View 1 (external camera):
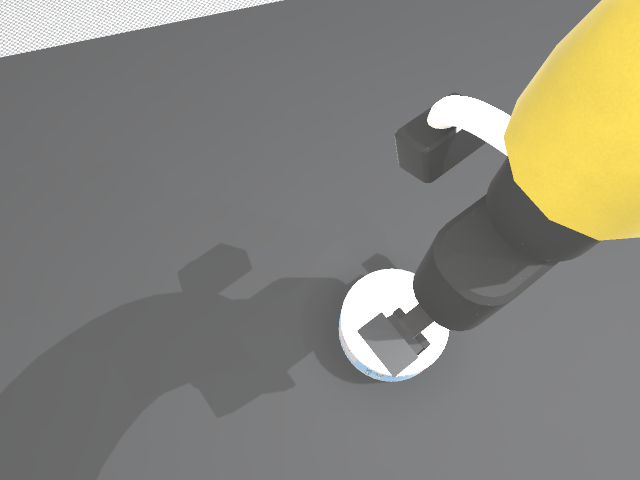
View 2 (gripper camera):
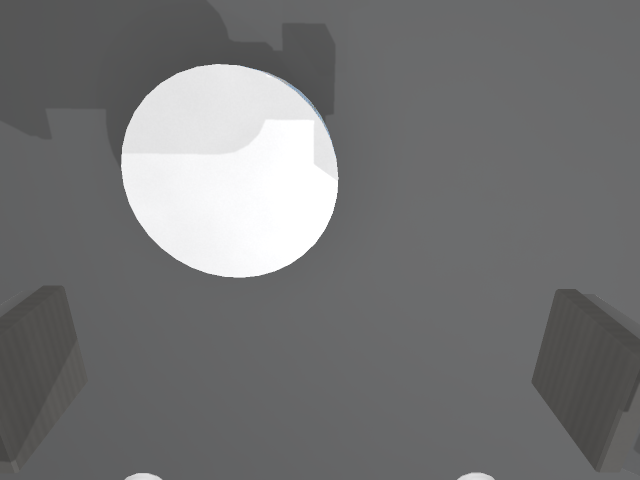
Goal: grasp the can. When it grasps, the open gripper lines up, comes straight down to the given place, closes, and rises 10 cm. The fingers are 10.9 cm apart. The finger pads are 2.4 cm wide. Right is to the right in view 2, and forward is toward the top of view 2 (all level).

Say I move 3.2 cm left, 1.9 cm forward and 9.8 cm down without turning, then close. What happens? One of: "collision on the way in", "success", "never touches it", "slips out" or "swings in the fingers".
success
